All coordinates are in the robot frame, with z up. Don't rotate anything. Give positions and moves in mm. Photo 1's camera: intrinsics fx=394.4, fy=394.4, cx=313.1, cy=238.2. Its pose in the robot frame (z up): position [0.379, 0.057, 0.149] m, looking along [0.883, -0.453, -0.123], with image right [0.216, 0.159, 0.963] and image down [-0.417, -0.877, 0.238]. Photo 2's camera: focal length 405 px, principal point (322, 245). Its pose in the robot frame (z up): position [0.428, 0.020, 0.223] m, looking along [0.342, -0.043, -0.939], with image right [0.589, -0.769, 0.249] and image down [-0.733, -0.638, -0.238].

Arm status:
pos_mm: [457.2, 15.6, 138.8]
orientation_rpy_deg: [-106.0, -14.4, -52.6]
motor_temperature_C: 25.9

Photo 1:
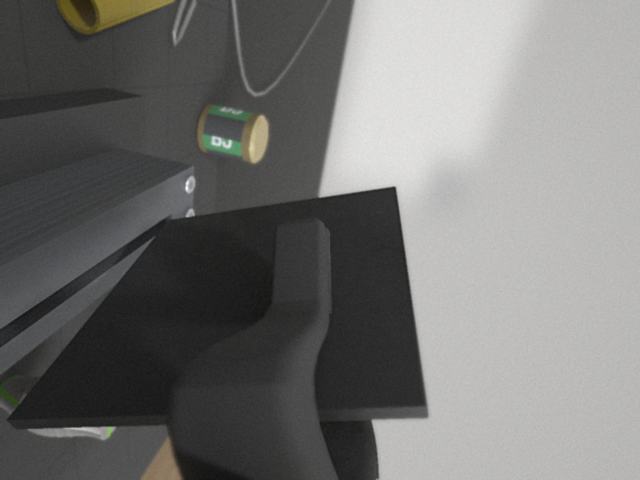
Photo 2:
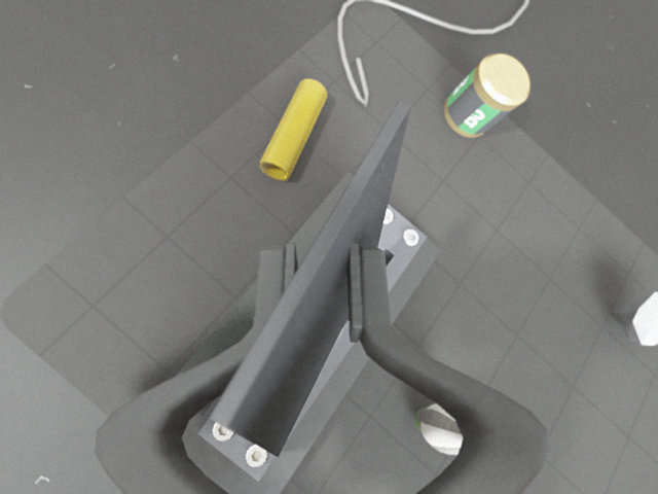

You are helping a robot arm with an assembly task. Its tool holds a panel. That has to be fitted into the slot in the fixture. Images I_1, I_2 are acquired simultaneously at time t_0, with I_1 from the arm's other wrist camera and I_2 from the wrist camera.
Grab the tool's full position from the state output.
[457.2, 15.6, 138.8]
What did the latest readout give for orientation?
[-106.0, -14.4, -52.6]
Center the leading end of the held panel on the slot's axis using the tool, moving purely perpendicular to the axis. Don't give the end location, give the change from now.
[10.4, -0.3, 0.0]
